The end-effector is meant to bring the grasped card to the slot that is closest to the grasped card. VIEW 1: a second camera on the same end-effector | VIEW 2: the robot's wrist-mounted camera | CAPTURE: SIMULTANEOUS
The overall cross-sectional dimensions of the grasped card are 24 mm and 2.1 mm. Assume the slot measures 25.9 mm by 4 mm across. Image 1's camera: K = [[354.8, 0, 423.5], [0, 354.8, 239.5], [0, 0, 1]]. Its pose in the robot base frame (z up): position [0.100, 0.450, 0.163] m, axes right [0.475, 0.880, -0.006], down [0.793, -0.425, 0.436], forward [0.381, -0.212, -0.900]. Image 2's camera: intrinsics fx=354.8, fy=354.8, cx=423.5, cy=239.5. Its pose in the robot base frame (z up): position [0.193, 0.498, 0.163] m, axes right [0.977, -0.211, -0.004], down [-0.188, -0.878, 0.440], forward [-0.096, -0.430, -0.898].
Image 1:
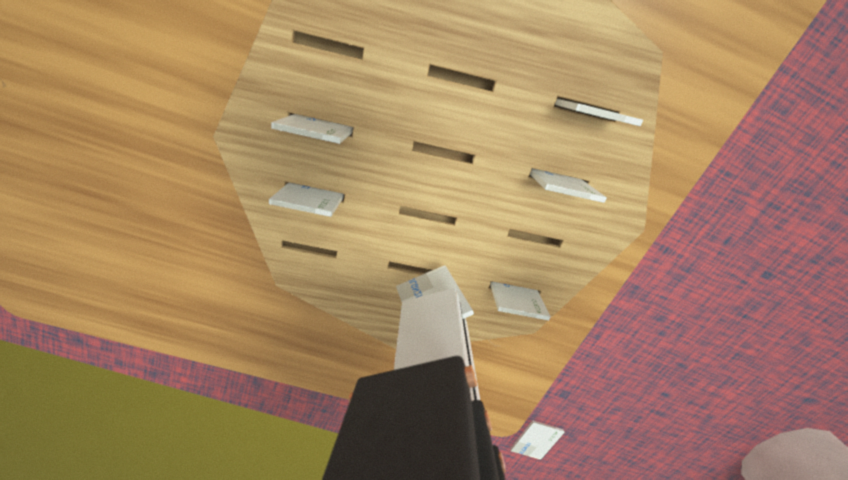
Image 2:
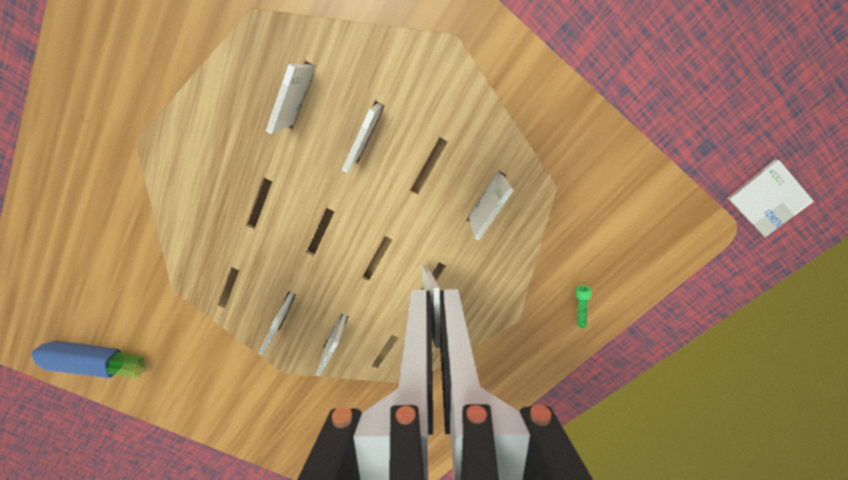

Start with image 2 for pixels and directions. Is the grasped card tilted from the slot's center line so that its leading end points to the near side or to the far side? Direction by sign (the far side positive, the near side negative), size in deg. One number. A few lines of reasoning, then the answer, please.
Leading end at (425, 290)
30 mm back along its center line: (436, 316)
If it were straight, that would be at (425, 334)
The difference has a component of 15.7 px to the near side
At about 2.08 px/mm, that's 15.7 / 2.08 = 7.5 mm
Its rear end leans asin(7.5 / 30) = 14° that way, so its leading end points to the far side
So: 14

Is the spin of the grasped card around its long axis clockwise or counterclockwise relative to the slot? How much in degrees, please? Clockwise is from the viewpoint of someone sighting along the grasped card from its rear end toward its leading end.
30° counterclockwise

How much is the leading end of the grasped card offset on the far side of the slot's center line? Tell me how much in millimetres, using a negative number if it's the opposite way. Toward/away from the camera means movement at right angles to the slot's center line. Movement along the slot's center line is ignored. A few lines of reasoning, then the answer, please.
Image 2: leading end at (425, 290), slot at (429, 284)
Image 1: leading end at (421, 277), slot at (414, 270)
Let g be the gap along the axis, d the offset away from image 2's camera, and s the offset to the right in image 2
s ≈ -2.1 mm
In image 2 it looks 2.7 mm out along the axis: 0.55 g + 0.84 d + 0.01 s = 2.7
In image 1 it looks 3.1 mm across the axis (right is positive): -0.94 d + 0.35 s = 3.1
Solving: g = 11.2 mm, d = -4.1 mm
So: -4.1

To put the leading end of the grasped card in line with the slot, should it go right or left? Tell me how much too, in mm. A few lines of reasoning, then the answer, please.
Leading end at (425, 290), slot at (429, 284)
Gap along the axis ≈ 11.2 mm
Pushed straight in, it lands at (425, 277)
Its miss has a component of 4.2 px left
Scale that way ≈ 2.04 px/mm
Offset = 4.2 / 2.04 = 2.1 mm
So: 2.1 mm right

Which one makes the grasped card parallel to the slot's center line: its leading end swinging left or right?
Right

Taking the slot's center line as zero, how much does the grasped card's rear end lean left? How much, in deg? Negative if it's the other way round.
-8
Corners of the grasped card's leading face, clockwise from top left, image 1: (395, 285), (445, 264), (446, 268), (397, 289)
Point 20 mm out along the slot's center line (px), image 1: (413, 294)
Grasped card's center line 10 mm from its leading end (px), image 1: (427, 290)
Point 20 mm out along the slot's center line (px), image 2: (430, 309)
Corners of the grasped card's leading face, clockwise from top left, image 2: (422, 265), (426, 264), (428, 314), (423, 314)
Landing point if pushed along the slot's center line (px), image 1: (421, 264)
